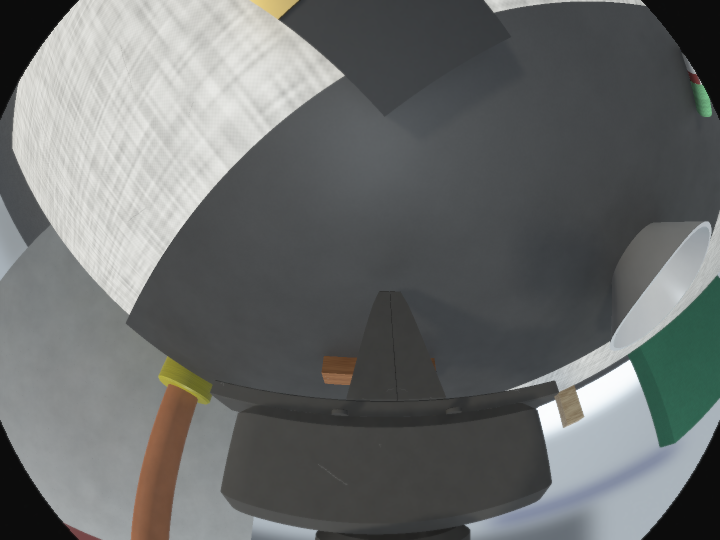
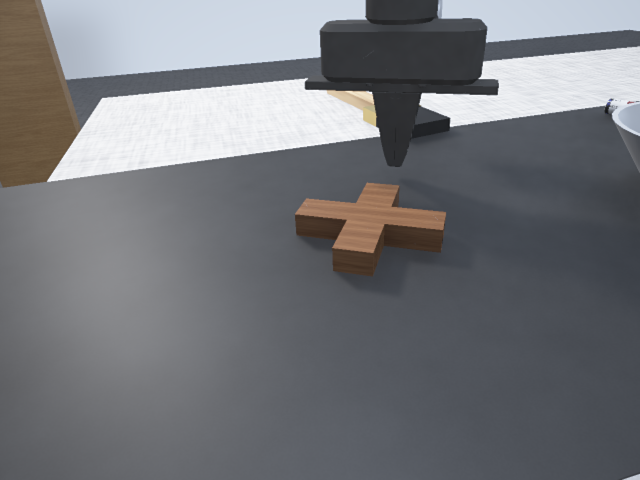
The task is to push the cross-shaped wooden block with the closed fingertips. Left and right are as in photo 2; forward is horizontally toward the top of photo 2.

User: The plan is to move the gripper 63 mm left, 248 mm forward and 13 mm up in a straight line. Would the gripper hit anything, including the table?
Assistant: No
